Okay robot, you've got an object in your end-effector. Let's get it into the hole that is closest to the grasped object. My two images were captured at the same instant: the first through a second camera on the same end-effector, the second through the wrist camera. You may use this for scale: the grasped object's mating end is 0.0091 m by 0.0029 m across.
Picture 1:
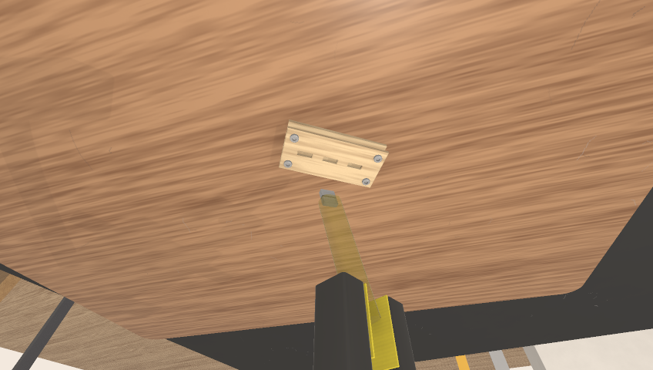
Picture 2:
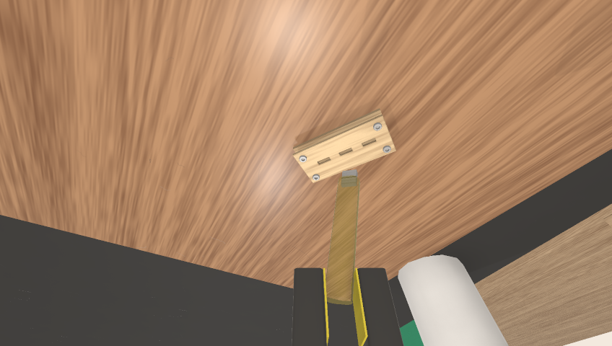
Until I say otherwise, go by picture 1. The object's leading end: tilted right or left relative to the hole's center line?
left
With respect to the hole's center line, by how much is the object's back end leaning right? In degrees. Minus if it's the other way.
12
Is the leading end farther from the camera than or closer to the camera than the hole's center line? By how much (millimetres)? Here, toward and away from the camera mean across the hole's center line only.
3.6 mm farther
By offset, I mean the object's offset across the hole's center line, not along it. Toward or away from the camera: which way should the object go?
Toward the camera
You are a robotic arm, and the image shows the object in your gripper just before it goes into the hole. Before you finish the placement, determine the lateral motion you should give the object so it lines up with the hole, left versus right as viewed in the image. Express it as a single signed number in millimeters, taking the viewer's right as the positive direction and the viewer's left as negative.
+2.6 mm
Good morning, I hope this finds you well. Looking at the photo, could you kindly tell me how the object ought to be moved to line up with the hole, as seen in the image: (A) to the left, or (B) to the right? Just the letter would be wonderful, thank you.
B
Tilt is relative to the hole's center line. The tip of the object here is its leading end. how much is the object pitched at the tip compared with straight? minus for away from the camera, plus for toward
+3°
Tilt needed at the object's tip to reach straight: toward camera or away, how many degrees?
Away, 3°
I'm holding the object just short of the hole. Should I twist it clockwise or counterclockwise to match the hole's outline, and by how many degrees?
Counterclockwise, 8 degrees.
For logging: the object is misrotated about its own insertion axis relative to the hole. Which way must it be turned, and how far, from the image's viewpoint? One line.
counterclockwise 8 degrees
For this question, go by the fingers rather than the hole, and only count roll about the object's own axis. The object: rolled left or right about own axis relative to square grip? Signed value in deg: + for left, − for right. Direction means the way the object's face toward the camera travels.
21
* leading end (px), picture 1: (326, 191)
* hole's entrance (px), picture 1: (330, 160)
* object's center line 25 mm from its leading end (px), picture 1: (336, 223)
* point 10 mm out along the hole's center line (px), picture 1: (330, 170)
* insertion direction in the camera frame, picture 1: [0.00, -0.68, 0.73]
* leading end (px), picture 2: (350, 171)
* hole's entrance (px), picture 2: (345, 152)
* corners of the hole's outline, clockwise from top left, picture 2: (338, 153), (351, 147), (353, 151), (340, 156)
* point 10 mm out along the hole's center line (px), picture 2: (347, 161)
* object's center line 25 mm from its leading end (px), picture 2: (346, 204)
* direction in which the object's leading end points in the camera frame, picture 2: [0.18, -0.75, 0.64]
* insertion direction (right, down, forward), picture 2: [0.00, -0.68, 0.73]
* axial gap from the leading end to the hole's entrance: 26.0 mm
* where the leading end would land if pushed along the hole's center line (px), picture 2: (345, 147)
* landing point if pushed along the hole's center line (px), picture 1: (326, 165)
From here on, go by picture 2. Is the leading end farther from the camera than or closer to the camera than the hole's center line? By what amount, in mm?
4.4 mm closer
